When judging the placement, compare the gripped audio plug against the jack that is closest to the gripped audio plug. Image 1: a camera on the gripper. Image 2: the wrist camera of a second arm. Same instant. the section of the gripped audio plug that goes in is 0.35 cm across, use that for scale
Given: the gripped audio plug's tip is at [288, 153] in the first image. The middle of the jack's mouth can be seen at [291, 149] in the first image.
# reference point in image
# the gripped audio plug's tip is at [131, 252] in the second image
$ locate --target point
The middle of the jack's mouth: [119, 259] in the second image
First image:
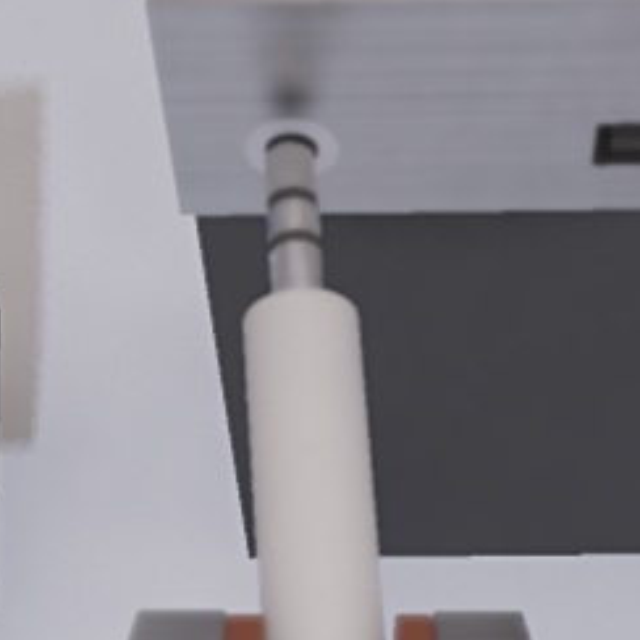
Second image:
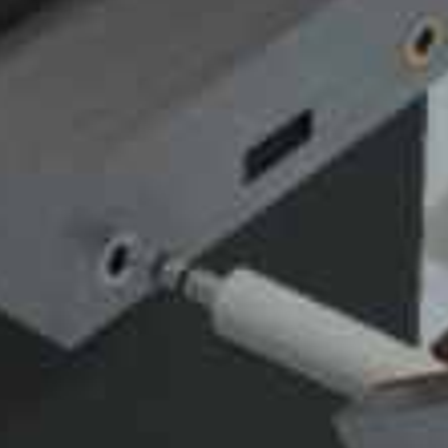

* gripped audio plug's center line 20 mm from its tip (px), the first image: [306, 398]
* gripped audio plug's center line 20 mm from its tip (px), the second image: [275, 321]
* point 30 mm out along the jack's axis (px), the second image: [324, 374]
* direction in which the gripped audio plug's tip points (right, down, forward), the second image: [-0.83, -0.43, 0.35]
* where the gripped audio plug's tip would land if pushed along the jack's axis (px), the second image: [117, 244]
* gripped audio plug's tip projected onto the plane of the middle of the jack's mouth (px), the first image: [289, 129]
